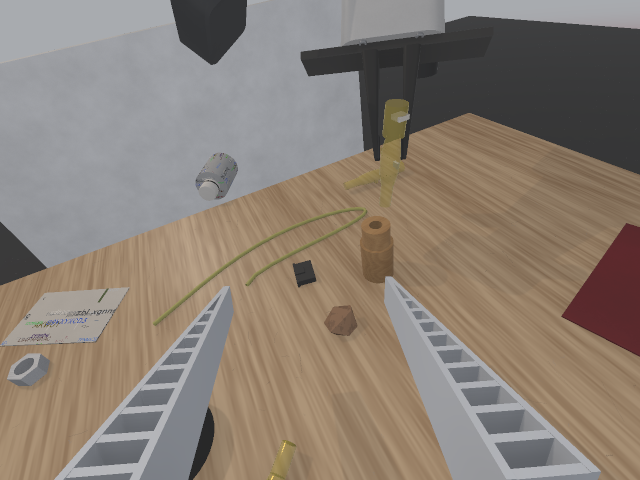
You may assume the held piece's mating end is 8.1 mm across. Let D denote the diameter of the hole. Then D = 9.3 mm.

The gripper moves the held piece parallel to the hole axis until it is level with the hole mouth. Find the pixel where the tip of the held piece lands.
[385, 217]

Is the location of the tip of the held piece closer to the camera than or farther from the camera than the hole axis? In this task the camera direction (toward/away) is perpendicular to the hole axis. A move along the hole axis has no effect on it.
Farther

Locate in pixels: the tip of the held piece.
[384, 204]

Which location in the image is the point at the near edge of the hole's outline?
[375, 229]

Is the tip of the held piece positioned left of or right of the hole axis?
Right

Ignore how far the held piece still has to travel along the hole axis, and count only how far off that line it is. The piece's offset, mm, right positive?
7 mm

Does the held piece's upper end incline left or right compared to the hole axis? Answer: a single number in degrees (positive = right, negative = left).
+7

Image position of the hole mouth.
[375, 224]

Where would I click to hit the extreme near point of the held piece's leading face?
[385, 207]

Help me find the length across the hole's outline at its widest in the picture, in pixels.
13

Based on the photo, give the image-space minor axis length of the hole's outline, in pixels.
8

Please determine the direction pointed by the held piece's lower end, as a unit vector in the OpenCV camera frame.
[0.03, 0.74, 0.67]

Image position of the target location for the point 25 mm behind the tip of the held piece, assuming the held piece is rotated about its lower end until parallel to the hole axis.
[384, 172]
